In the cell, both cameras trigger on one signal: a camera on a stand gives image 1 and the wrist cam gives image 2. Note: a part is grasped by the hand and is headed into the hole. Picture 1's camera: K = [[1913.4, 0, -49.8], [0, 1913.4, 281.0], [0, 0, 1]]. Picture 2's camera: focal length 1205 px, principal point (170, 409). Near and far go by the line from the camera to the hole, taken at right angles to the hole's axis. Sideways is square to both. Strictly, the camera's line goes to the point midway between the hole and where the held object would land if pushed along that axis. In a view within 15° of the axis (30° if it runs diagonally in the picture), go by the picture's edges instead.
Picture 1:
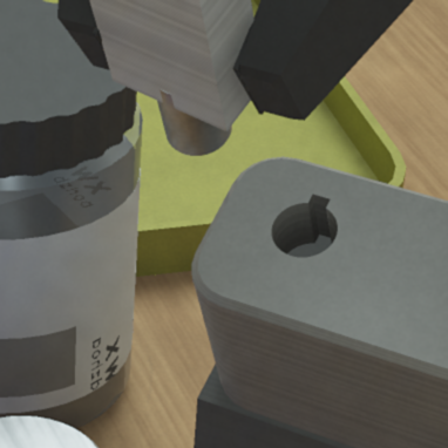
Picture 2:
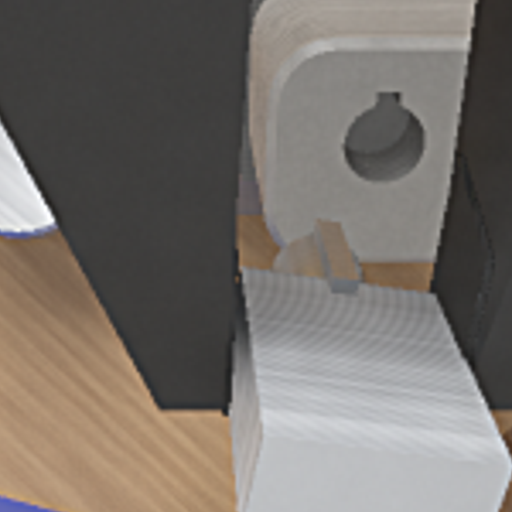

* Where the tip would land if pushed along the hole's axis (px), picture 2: (291, 182)
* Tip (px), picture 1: (199, 130)
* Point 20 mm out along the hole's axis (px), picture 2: (414, 207)
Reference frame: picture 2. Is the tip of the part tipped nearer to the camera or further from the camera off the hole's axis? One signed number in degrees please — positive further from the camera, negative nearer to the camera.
0
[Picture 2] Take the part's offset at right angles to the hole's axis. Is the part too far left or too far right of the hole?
left
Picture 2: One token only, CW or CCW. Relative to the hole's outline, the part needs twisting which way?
CCW
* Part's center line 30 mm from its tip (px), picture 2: (356, 432)
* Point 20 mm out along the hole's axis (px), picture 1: (290, 149)
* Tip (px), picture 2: (314, 274)
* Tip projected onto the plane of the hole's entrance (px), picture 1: (224, 235)
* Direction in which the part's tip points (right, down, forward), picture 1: [0.24, 0.53, 0.81]
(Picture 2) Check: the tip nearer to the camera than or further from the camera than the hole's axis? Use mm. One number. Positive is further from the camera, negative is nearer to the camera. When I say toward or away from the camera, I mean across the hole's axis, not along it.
0
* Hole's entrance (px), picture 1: (304, 229)
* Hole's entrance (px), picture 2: (384, 144)
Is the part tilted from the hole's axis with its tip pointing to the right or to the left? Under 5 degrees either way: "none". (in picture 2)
none
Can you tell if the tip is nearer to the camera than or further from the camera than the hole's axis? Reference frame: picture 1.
Further
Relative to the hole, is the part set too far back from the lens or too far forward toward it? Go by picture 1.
Too far back from the lens, 2 mm.
